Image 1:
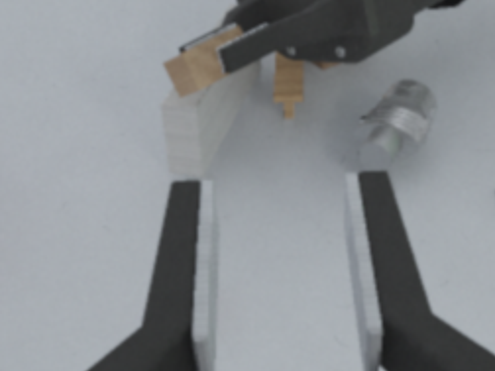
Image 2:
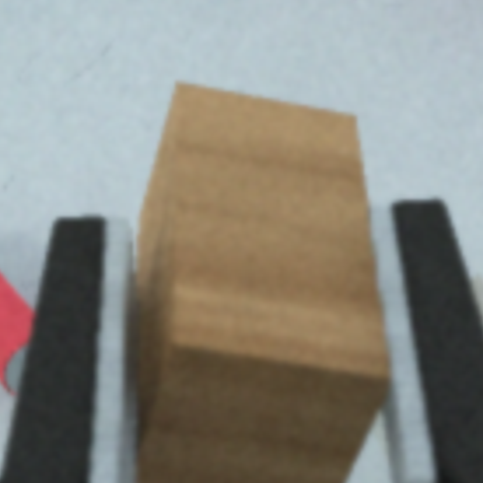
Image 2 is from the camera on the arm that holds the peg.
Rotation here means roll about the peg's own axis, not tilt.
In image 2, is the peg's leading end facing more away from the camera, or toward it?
away

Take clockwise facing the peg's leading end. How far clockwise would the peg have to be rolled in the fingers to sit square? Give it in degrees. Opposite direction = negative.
17

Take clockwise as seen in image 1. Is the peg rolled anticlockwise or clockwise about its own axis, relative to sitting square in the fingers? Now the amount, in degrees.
17° anticlockwise

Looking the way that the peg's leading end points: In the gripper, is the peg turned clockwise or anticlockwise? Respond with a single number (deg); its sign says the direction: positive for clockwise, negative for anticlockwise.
17

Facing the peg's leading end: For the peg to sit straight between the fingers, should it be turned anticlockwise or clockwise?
clockwise
